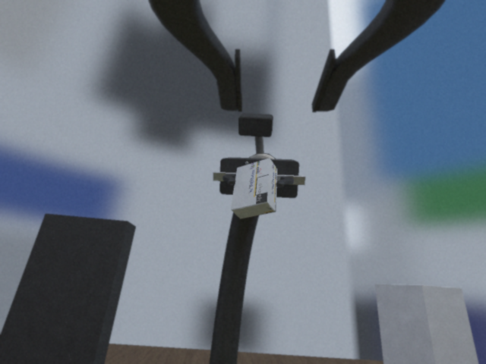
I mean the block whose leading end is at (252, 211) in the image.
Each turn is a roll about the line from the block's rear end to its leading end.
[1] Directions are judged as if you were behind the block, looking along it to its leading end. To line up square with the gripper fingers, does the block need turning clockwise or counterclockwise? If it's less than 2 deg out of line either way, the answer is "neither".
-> counterclockwise

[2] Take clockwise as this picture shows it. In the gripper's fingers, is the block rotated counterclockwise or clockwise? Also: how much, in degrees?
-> 27 deg counterclockwise

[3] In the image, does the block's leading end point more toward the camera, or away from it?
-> toward

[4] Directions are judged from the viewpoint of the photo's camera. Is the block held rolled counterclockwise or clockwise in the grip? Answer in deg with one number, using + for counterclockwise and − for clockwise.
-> 27
